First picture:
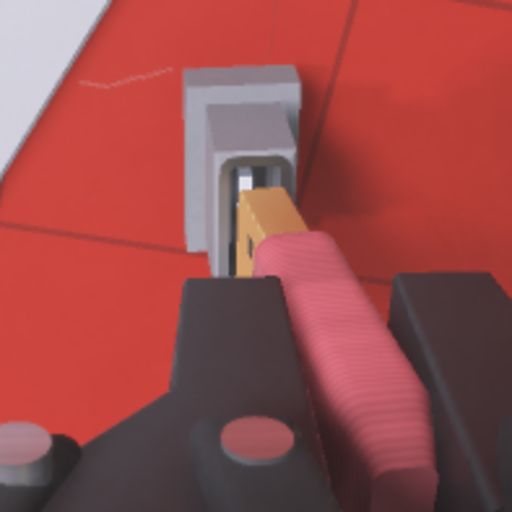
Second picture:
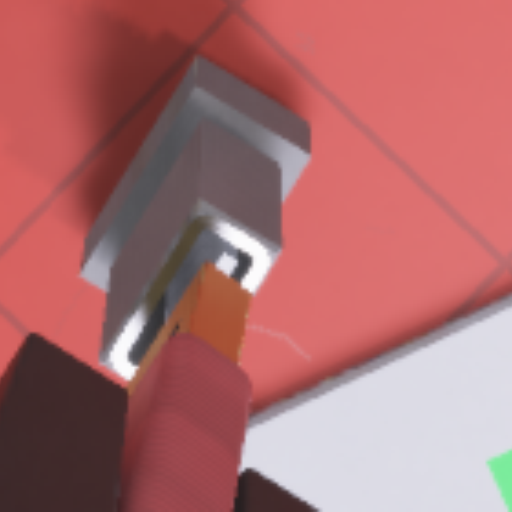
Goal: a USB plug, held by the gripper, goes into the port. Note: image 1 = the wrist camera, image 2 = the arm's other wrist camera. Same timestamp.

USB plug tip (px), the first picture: (258, 243)
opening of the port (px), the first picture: (254, 223)
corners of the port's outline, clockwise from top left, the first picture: (230, 167), (281, 165), (277, 276), (228, 278)
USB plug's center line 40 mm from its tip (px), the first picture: (386, 492)
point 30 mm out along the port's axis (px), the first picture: (293, 388)
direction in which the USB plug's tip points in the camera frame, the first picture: [-0.13, -0.54, 0.83]
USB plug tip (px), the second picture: (189, 339)
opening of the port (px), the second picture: (190, 308)
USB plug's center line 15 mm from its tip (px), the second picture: (159, 462)
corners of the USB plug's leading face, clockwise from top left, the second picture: (206, 257), (254, 291), (171, 421), (124, 386)
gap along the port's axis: 4.0 mm
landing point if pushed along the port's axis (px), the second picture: (191, 307)
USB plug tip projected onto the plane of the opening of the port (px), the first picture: (254, 224)

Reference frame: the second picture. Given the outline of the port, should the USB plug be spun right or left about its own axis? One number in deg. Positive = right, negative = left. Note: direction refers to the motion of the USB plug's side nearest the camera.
-1

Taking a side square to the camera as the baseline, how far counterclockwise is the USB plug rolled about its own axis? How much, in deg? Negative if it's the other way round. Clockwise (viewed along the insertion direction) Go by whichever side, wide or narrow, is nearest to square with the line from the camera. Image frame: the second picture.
-19

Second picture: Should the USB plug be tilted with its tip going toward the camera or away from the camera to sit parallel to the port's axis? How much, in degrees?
toward, 3°
